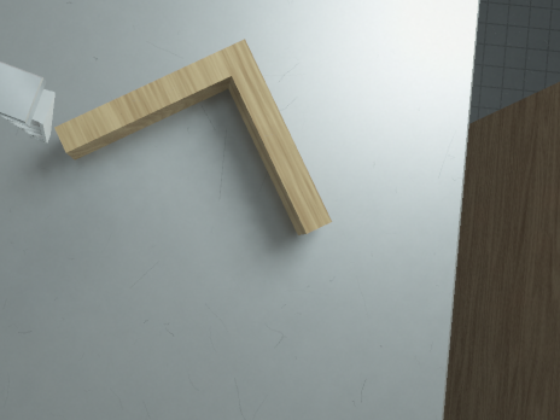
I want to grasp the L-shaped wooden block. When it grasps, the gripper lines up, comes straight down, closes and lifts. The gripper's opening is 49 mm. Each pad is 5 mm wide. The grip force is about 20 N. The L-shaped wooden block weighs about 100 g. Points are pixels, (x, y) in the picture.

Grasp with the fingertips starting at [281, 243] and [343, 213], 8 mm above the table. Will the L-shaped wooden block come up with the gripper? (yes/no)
yes
